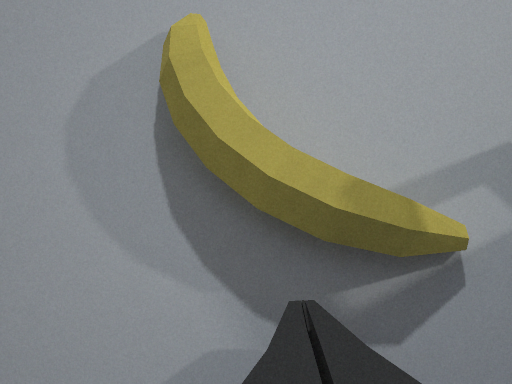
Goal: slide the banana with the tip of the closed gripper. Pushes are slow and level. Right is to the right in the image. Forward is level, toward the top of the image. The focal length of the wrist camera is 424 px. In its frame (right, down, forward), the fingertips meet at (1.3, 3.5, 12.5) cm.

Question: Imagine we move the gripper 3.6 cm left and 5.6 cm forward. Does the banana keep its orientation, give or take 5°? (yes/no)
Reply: yes

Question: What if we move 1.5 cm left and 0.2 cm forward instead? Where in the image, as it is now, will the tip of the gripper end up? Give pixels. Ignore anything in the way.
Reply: (251, 305)
